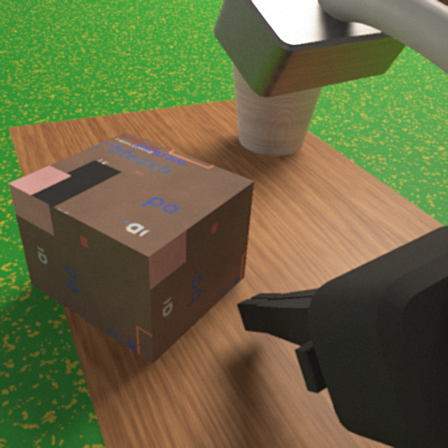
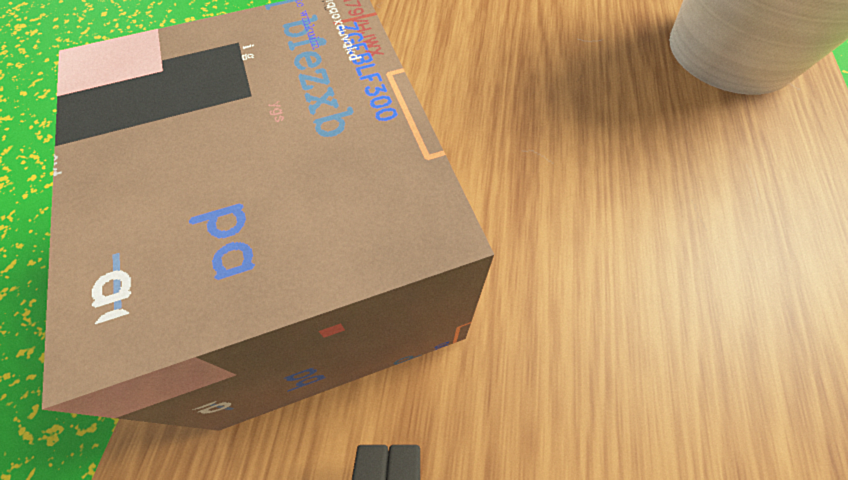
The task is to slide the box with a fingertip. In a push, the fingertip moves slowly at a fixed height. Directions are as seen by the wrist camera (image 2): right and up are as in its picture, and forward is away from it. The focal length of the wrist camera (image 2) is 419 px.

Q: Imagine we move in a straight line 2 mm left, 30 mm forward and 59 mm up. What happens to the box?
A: It slides, and turns counterclockwise by about 25° (seen from above).
